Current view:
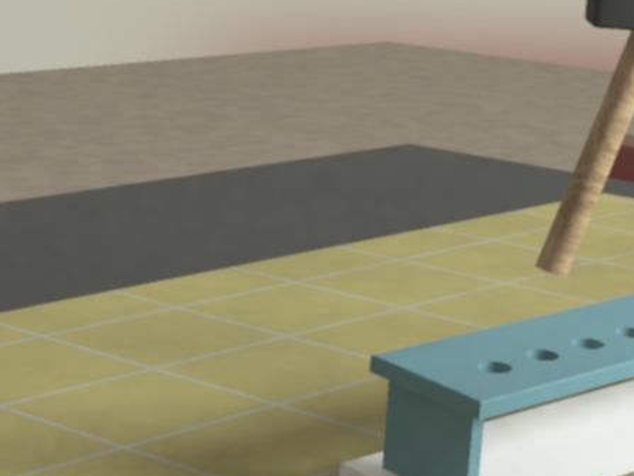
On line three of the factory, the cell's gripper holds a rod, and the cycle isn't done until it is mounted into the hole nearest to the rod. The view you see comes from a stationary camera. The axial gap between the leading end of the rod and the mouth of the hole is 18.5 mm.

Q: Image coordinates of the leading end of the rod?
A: (550, 271)

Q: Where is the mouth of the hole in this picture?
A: (542, 355)

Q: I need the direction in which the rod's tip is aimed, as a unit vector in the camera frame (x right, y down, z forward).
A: [-0.38, 0.92, 0.09]

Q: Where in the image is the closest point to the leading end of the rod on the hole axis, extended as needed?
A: (551, 267)

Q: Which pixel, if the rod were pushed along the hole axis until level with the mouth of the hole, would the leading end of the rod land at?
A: (541, 360)

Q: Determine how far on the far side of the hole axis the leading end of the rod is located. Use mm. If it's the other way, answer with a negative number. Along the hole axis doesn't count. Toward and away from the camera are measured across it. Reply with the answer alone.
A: -3.3

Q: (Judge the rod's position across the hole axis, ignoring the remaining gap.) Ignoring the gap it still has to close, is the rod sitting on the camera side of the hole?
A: Yes

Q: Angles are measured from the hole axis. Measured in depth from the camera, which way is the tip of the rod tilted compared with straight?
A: Toward the camera

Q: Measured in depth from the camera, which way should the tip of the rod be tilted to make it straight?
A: Away from the camera

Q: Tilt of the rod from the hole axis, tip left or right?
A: Left

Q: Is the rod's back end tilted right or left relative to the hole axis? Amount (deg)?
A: 16 degrees right
